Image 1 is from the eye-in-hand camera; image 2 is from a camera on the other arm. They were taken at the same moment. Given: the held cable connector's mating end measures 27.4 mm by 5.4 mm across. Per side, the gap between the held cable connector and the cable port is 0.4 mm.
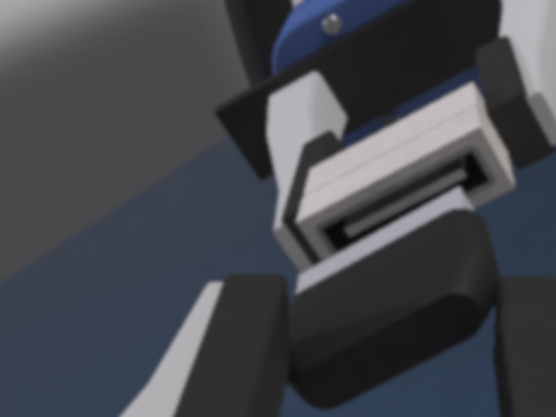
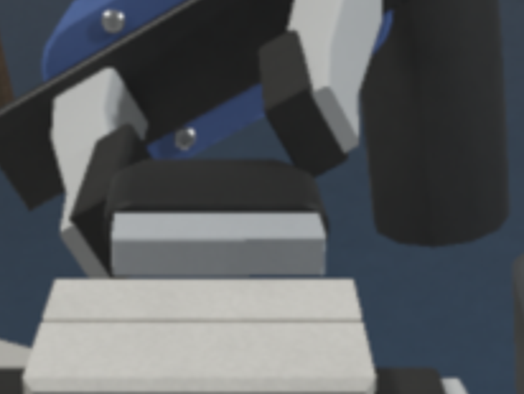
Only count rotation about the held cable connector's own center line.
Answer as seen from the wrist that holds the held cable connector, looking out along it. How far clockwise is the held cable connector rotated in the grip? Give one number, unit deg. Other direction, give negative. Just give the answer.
-31
